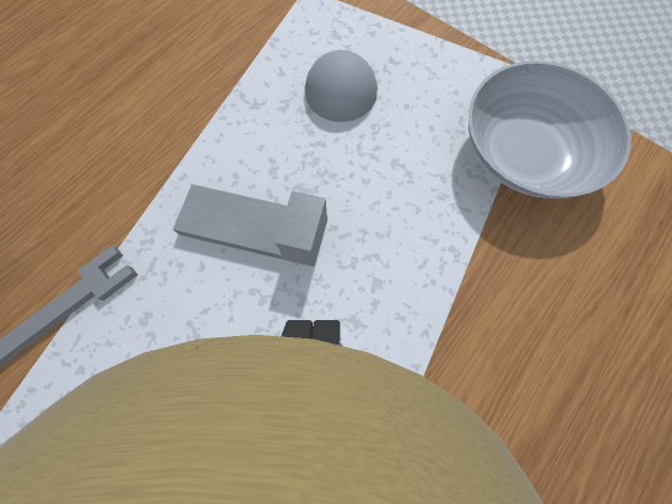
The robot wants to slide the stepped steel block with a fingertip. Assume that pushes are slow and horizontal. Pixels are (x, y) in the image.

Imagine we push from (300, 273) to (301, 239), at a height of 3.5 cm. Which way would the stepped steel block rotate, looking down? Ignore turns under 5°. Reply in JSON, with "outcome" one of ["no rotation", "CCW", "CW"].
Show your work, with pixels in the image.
In the image, it goes mostly up.
The center of mass is at (269, 225). Projected to the push's height, it's at (264, 215).
The push's line passes right of the center of mass.
Pushing up, right of the center of mass, turns it counterclockwise.
Answer: {"outcome": "CCW"}
